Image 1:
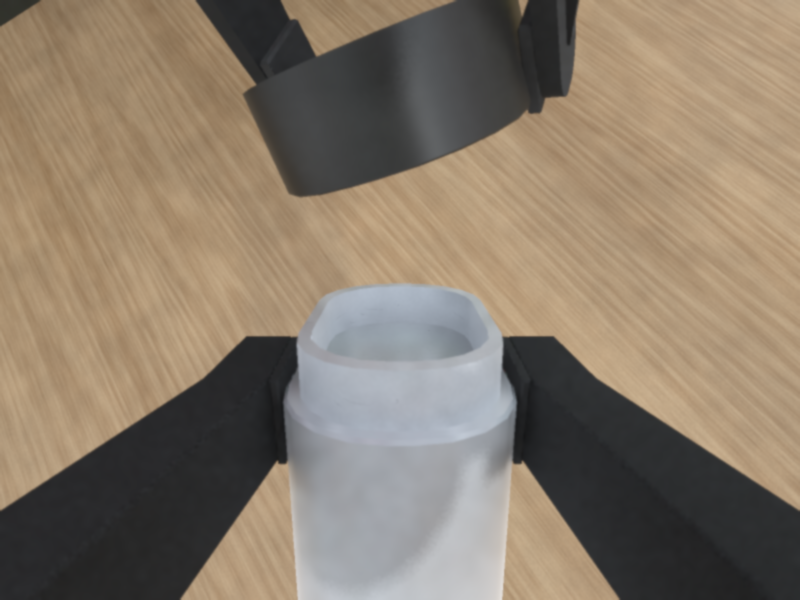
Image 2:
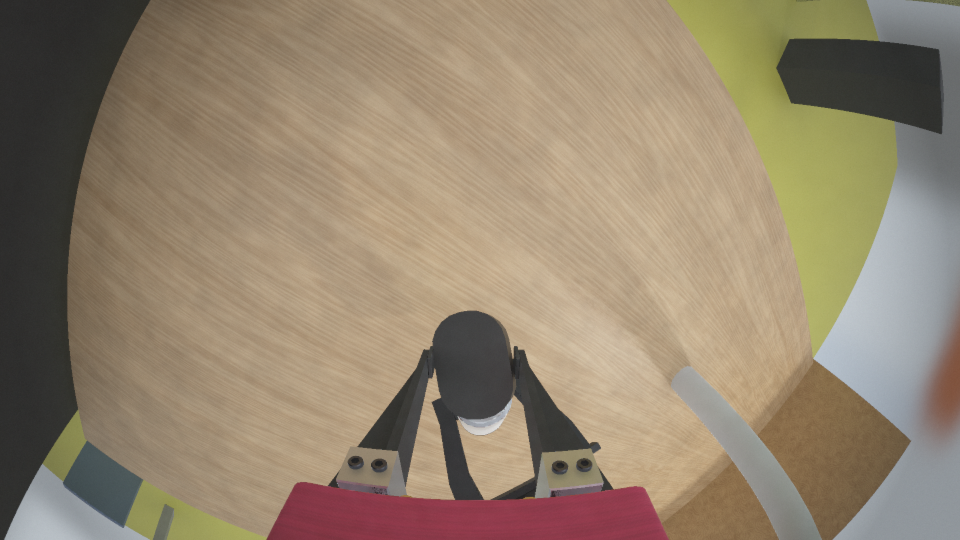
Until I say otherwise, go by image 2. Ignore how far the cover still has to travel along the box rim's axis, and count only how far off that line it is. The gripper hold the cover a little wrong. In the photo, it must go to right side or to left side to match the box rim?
Left side

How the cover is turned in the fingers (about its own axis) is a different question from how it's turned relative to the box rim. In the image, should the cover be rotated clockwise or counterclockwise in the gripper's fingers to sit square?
clockwise

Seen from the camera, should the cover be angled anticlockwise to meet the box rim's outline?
Yes

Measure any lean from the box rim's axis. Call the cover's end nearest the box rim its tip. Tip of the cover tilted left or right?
Right

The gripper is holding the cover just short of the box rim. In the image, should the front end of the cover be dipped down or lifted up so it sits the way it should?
down

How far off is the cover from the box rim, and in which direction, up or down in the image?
3.8 mm up

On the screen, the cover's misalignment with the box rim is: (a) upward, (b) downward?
(a) upward
